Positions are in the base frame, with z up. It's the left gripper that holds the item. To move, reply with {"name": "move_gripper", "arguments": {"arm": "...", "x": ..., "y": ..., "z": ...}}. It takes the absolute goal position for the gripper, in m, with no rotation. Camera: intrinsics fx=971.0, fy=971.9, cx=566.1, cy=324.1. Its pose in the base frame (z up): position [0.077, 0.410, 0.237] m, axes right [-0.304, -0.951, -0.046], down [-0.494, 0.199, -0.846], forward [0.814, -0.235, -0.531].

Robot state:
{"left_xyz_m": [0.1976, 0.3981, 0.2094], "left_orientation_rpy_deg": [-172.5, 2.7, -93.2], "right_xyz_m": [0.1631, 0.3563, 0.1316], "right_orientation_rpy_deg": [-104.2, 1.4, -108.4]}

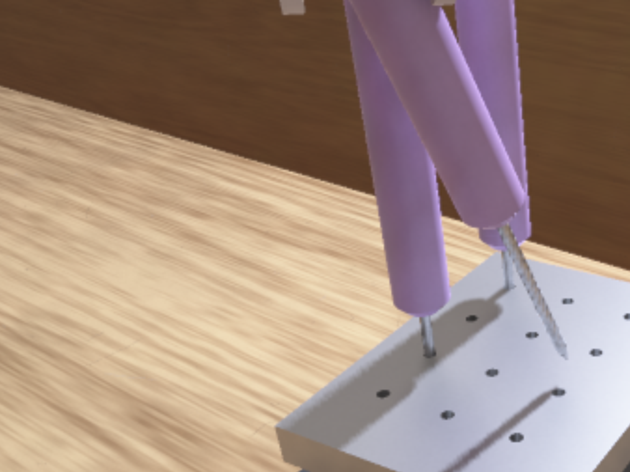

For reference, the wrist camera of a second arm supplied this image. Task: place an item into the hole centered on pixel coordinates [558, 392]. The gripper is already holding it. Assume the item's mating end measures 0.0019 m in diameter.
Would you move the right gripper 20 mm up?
{"name": "move_gripper", "arguments": {"arm": "right", "x": 0.1631, "y": 0.3563, "z": 0.1516}}

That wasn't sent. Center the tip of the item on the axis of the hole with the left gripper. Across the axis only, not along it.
{"name": "move_gripper", "arguments": {"arm": "left", "x": 0.1938, "y": 0.4009, "z": 0.2094}}
